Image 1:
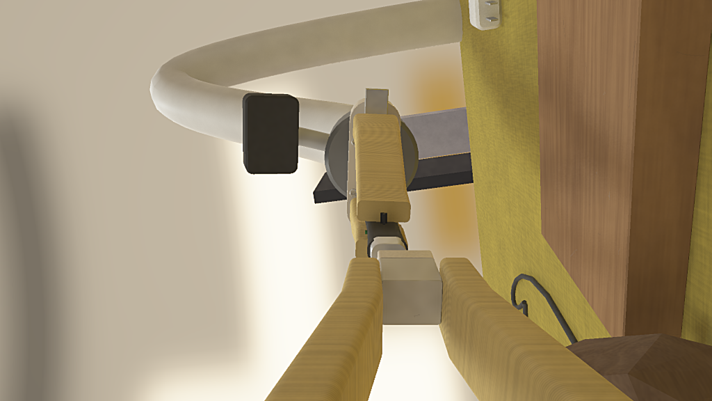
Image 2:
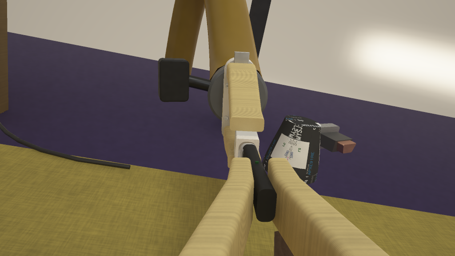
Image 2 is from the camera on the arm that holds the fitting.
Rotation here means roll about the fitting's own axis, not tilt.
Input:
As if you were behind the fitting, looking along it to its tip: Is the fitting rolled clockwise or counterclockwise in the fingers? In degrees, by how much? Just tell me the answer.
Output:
2° clockwise
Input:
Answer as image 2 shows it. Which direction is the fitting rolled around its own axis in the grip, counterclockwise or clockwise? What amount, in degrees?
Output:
2° clockwise
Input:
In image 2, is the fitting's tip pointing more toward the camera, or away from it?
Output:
Away
